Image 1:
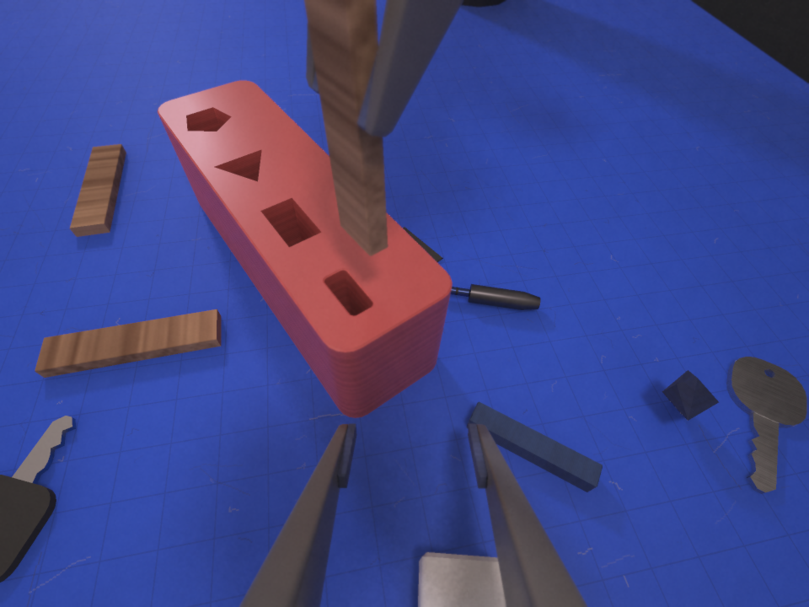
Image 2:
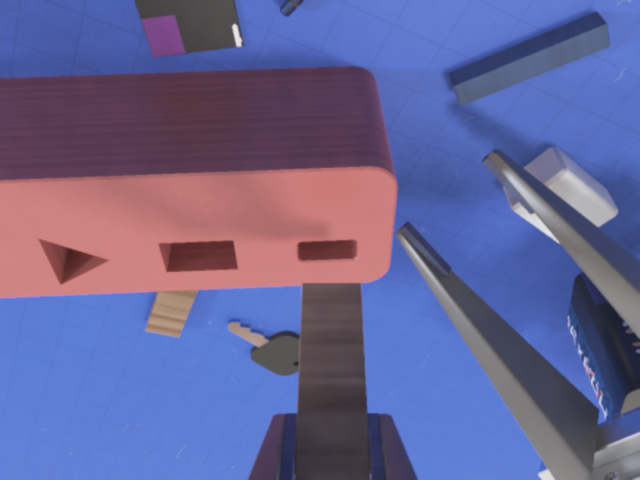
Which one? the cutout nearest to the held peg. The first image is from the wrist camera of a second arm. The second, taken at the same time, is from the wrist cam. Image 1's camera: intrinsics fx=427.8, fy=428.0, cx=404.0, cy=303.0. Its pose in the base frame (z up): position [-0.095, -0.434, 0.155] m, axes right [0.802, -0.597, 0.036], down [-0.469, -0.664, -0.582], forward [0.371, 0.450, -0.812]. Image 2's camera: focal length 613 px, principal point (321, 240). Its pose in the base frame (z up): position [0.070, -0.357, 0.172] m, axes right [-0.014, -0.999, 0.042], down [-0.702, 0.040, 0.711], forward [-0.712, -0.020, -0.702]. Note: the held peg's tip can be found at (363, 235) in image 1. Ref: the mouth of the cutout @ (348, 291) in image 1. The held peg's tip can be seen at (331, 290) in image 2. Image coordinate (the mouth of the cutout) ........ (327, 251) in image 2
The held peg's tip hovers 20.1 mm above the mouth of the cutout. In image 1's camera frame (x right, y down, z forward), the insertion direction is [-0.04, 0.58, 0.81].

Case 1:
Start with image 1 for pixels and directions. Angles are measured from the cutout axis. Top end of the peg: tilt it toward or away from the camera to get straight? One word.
toward

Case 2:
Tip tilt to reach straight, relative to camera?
2° away from the camera.

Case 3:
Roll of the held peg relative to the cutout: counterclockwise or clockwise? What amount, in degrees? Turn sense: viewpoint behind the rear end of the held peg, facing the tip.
0°

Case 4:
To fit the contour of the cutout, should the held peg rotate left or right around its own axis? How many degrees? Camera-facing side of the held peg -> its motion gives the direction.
0°

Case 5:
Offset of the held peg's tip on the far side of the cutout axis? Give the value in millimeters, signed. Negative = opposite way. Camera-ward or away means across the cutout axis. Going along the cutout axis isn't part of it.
3.1

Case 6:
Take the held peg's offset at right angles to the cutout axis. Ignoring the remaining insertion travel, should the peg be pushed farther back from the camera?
No.

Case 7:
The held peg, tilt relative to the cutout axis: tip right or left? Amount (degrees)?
right, 2°

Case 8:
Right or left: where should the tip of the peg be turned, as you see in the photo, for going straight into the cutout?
left
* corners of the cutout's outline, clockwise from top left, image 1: (322, 279), (344, 267), (375, 303), (352, 316)
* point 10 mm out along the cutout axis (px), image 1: (345, 270)
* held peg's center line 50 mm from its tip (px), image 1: (341, 30)
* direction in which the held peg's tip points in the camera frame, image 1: [0.00, 0.61, 0.79]
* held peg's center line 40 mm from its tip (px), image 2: (332, 436)
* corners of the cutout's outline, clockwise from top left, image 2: (296, 242), (357, 240), (357, 259), (298, 262)
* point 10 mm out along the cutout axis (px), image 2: (329, 277)
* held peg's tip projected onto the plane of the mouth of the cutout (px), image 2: (327, 235)
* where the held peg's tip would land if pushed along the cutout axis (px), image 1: (366, 281)

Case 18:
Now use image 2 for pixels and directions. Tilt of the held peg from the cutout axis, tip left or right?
right

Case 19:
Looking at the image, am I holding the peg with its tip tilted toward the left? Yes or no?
No
